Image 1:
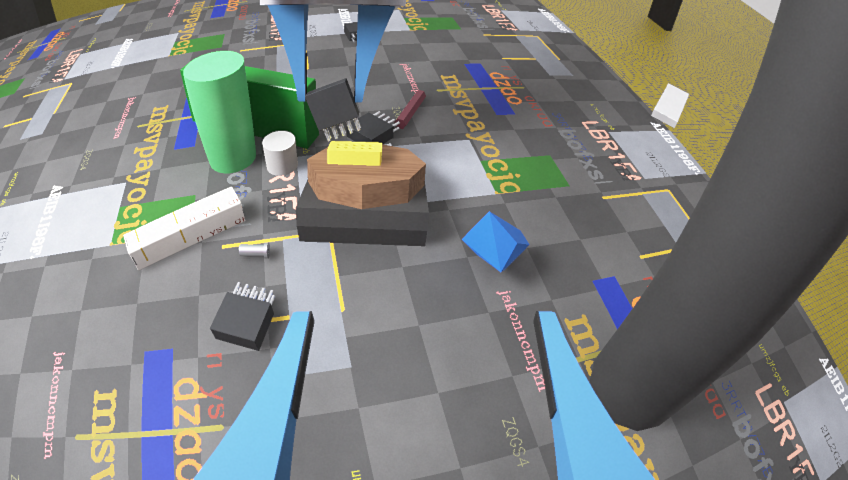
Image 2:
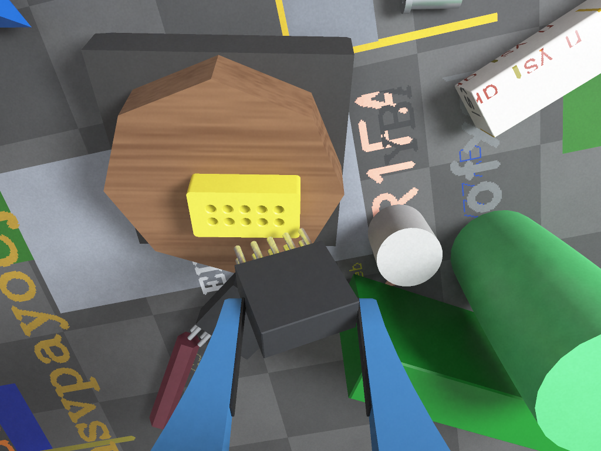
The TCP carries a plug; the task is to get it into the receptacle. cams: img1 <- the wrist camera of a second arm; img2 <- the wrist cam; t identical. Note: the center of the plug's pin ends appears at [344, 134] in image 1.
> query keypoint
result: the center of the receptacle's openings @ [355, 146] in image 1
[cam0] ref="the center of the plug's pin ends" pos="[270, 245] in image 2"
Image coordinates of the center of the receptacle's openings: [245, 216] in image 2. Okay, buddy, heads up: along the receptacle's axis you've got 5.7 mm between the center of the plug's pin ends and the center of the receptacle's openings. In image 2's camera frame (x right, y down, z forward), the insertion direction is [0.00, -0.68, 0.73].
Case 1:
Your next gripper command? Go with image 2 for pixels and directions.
Tilt the plug's rear end 21° left and 3° farther from the camera, pivoting on its leading end. Shift the plug 8 mm left and 6 mm closer to the camera. Then guide it straight in.
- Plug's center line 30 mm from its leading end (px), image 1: [327, 91]
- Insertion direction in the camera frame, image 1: [-0.07, 0.86, 0.50]
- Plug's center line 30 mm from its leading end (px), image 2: [307, 321]
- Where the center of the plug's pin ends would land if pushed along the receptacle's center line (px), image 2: [270, 232]
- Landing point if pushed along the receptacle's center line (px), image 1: [344, 142]
